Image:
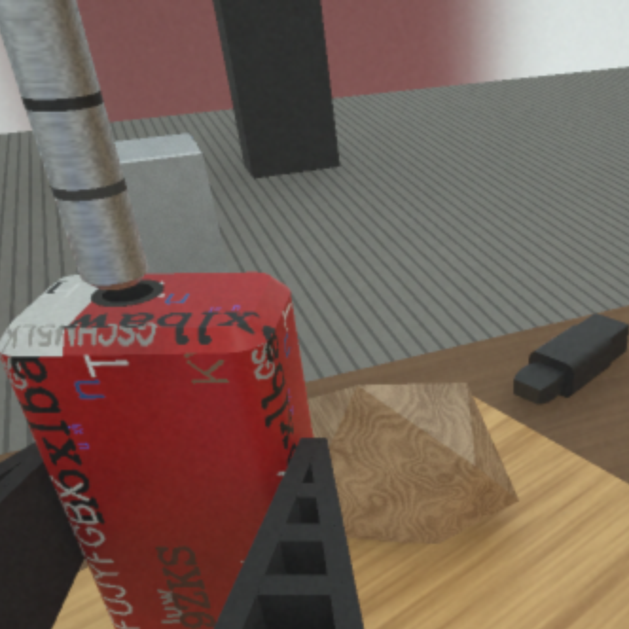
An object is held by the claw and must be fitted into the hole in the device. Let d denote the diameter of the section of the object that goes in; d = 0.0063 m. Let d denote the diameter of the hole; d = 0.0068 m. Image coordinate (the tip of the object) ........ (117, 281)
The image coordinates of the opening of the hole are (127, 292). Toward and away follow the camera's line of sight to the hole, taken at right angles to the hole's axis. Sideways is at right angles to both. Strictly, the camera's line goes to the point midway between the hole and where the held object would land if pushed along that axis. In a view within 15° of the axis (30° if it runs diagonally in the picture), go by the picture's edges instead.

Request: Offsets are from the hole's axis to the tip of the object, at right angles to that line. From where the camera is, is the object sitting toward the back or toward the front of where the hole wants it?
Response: front

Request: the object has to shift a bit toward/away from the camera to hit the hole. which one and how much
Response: away, 30.7 mm
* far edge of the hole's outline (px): (125, 284)
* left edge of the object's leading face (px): (94, 285)
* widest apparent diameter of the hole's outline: 52 px
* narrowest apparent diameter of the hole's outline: 18 px
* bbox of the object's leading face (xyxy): [94, 273, 141, 290]
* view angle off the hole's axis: 69 degrees
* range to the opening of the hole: 11.9 cm
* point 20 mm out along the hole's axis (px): (84, 143)
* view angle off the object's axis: 70 degrees
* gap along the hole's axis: 13.2 mm
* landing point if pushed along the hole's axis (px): (151, 393)
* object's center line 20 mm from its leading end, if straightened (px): (51, 60)
